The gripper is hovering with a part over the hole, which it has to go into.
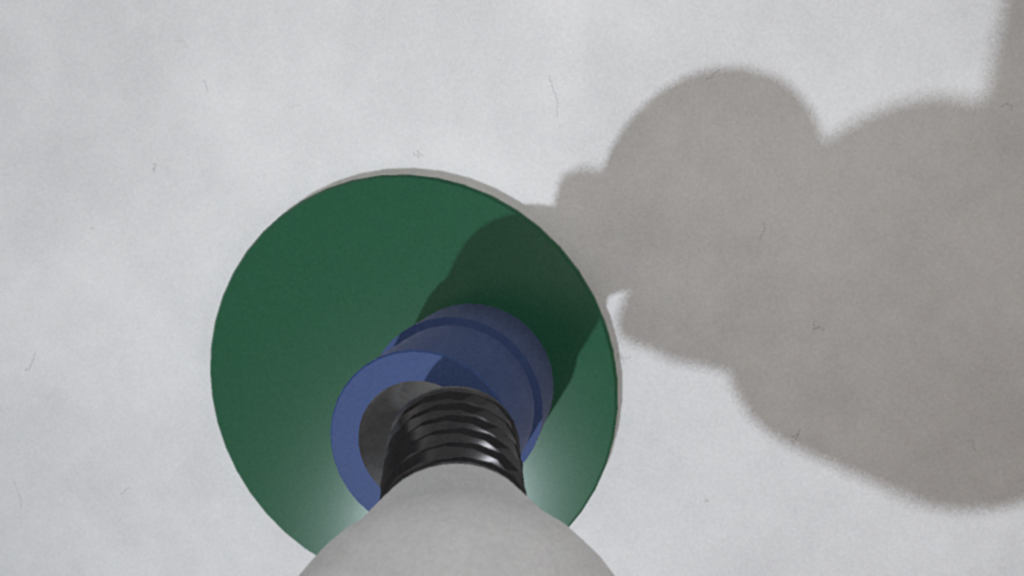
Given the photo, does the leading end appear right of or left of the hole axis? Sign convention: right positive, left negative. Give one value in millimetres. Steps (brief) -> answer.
Leading end at [453, 439], hole at [419, 443]
Gap along the axis ≈ 5.9 mm
Pushed straight in, it lands at [460, 429]
Its miss has a component of 41.4 px right
Scale that way ≈ 4.69 px/mm
Offset = 41.4 / 4.69 = 8.8 mm
=> 8.8
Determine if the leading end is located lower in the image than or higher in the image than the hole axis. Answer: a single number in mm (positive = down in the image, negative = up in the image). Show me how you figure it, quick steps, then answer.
Leading end at [453, 439], hole at [419, 443]
Gap along the axis ≈ 5.9 mm
Pushed straight in, it lands at [460, 429]
Its miss has a component of 16.7 px up in the image
Scale that way ≈ 4.67 px/mm
Offset = 16.7 / 4.67 = 3.6 mm
=> -3.6
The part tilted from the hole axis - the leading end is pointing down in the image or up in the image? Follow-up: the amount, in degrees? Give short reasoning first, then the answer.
Leading end at [453, 439]
30 mm back along its center line: [454, 547]
If it were straight, that would be at [402, 504]
The difference has a component of 44.0 px down in the image
At about 6.0 px/mm, that's 44.0 / 6.0 = 7.3 mm
Its rear end leans asin(7.3 / 30) = 14° that way, so its leading end points up in the image
=> up, 14°
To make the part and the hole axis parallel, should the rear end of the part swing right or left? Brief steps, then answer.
Leading end at [453, 439]
30 mm back along its center line: [454, 547]
If it were straight, that would be at [402, 504]
The difference has a component of 47.2 px right
At about 6.13 px/mm, that's 47.2 / 6.13 = 7.7 mm
Its rear end leans asin(7.7 / 30) = 15° that way, so its leading end points left
=> left
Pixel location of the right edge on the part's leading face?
[512, 434]
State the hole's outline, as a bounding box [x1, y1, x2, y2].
[358, 381, 482, 505]
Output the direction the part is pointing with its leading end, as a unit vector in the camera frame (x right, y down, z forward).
[-0.08, -0.38, 0.92]
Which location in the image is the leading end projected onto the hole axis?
[410, 454]
